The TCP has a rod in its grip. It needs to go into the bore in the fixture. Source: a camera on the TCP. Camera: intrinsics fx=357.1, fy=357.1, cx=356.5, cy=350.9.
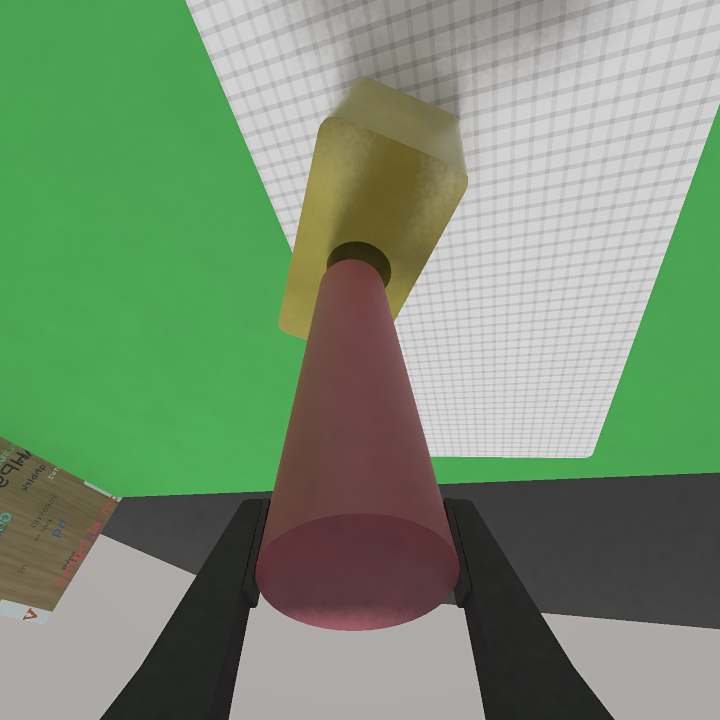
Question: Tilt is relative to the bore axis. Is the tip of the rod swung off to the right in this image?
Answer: No.
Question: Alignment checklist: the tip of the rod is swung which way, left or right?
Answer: left
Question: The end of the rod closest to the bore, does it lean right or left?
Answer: It leans left.
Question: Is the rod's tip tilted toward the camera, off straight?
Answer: No.
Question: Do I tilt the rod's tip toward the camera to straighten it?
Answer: Yes.
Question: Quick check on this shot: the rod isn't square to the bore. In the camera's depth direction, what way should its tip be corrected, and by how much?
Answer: Toward the camera, 19.1°
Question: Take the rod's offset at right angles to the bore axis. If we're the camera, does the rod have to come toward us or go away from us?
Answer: away from us
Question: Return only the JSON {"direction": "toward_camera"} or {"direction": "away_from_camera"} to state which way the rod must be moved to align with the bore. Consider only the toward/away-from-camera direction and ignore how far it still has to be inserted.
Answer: {"direction": "away_from_camera"}
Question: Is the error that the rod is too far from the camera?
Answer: No
